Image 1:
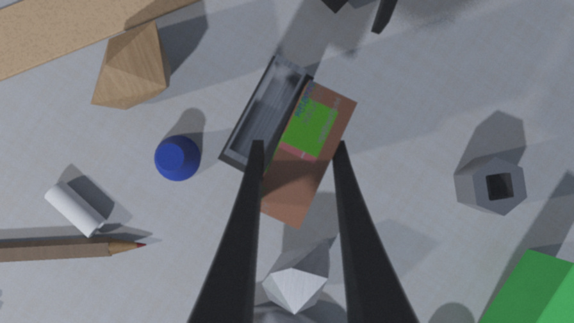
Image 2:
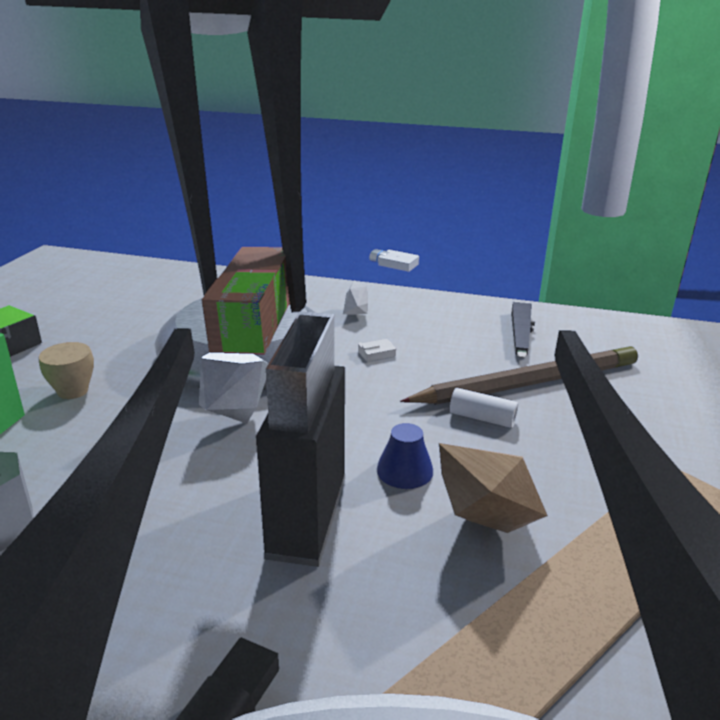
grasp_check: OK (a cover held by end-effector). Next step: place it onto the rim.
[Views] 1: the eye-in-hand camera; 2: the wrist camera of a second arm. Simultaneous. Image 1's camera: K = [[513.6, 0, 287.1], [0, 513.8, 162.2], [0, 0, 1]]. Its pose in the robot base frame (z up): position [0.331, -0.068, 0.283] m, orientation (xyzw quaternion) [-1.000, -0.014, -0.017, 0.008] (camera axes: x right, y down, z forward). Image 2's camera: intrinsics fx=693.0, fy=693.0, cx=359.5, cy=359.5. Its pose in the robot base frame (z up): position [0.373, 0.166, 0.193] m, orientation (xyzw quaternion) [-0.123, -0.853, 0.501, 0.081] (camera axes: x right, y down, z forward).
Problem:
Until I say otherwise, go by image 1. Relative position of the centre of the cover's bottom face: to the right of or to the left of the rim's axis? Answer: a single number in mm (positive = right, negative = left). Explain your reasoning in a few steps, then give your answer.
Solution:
Leading end at (299, 155), rim at (265, 111)
Gap along the axis ≈ 0.6 mm
Pushed straight on, it lands at (299, 155)
Its miss has a component of 33.7 px right
Scale that way ≈ 2.54 px/mm
Offset = 33.7 / 2.54 = 13.3 mm
Answer: 13.3
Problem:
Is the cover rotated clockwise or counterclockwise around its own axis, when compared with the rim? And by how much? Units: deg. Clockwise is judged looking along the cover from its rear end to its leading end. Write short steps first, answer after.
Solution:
Across its leading end, its midline runs from (272, 213) to (326, 97)
Matched to the rim, that would run from (269, 211) to (329, 99)
So it's rolled about 3° counterclockwise
Answer: Counterclockwise, 3°
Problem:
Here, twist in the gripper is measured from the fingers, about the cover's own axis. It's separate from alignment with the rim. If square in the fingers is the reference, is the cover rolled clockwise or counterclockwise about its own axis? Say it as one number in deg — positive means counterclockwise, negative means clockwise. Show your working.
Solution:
Across its leading end, its midline runs from (272, 213) to (326, 97)
Square in the fingers, that would run from (299, 218) to (299, 91)
So it's rolled about 25° clockwise
Answer: -25
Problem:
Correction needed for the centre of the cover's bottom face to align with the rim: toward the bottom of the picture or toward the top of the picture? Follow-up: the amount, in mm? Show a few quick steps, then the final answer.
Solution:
Leading end at (299, 155), rim at (265, 111)
Gap along the axis ≈ 0.6 mm
Pushed straight on, it lands at (299, 155)
Its miss has a component of 43.5 px toward the bottom of the picture
Scale that way ≈ 2.54 px/mm
Offset = 43.5 / 2.54 = 17.1 mm
Answer: Up, 17.1 mm
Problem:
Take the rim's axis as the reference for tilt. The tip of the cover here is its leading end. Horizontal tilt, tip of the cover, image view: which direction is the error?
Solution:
Left
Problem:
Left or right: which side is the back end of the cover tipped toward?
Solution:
Right
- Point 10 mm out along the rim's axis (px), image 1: (265, 108)
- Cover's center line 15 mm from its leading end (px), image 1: (303, 154)
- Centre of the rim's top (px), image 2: (302, 339)
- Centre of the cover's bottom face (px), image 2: (255, 322)
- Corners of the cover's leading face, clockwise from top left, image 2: (247, 294), (294, 295), (264, 355), (209, 353)
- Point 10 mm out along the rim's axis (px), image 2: (301, 313)
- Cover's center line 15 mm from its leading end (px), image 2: (251, 283)
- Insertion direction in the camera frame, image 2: [-0.01, 0.87, 0.49]
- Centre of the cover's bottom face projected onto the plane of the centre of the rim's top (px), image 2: (255, 323)
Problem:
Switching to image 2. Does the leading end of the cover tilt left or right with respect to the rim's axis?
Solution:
Right
